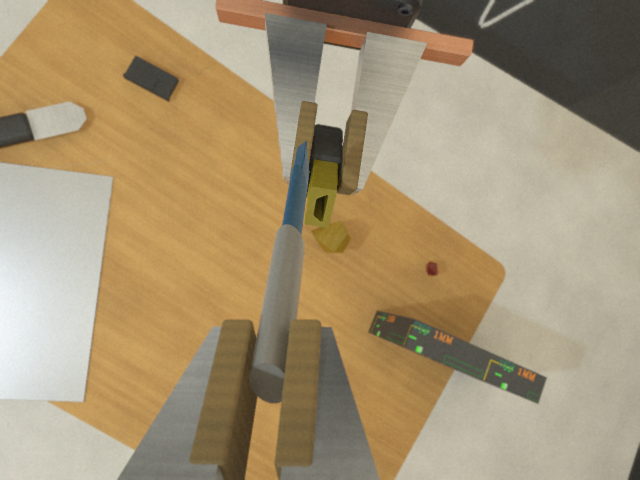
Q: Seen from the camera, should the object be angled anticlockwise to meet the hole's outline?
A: No
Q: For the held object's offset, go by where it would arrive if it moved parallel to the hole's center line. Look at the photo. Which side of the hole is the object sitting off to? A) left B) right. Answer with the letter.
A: A
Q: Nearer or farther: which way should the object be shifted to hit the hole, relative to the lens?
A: Farther
